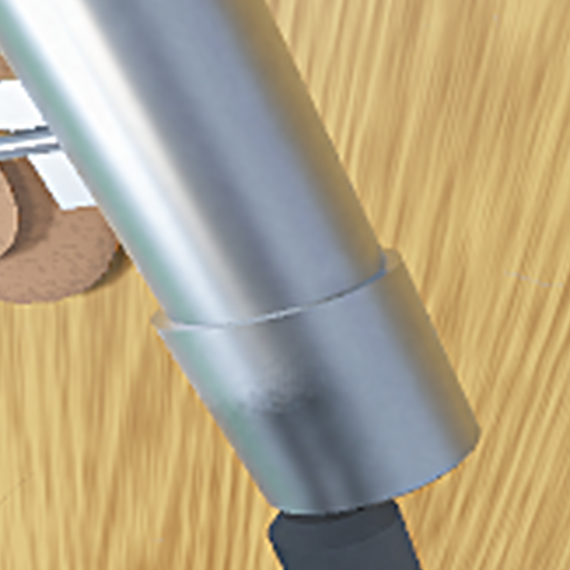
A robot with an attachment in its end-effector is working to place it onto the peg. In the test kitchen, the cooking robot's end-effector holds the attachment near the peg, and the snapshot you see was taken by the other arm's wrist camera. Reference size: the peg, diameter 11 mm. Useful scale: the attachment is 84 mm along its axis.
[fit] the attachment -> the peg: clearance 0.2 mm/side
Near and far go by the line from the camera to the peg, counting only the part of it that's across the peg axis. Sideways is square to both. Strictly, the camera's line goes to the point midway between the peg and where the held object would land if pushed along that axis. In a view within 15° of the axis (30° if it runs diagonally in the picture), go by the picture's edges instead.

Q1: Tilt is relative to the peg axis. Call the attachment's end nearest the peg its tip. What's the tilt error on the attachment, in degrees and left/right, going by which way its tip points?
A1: 8° right
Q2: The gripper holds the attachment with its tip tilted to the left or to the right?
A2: The tip is tilted to the right.
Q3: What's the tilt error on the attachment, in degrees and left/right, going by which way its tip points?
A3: 8° right
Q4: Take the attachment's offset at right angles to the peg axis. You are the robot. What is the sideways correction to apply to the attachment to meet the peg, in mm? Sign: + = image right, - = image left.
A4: -4.9 mm
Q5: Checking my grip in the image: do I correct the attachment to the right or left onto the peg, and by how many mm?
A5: Left, 4.9 mm
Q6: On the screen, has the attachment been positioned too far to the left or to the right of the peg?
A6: It has been positioned too far to the right.
